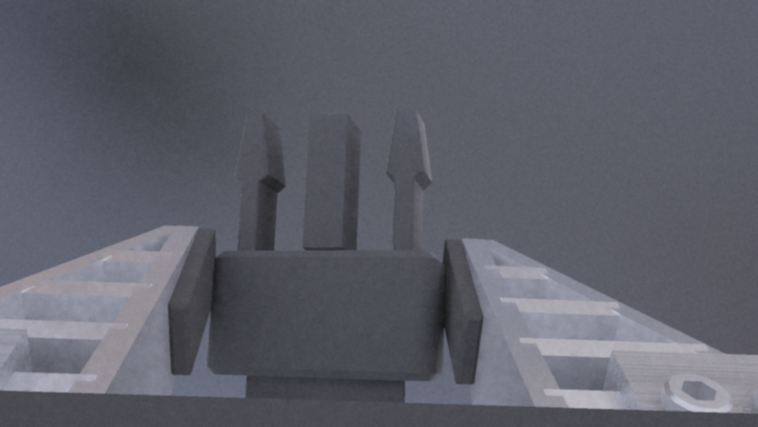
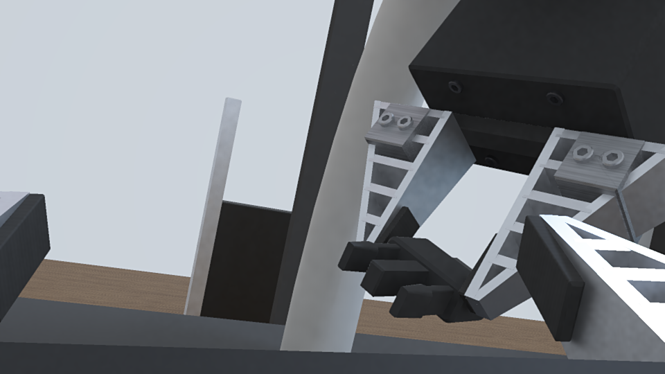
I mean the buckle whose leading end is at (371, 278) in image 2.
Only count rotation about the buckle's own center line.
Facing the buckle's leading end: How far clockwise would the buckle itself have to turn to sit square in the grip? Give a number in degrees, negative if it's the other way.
-16
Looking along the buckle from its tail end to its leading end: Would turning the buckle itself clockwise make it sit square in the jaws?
Yes
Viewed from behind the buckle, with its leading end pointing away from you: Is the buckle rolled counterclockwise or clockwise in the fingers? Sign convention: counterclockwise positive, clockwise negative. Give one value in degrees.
16
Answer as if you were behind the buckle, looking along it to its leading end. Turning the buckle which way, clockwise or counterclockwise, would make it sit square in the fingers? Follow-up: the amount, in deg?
16 deg clockwise
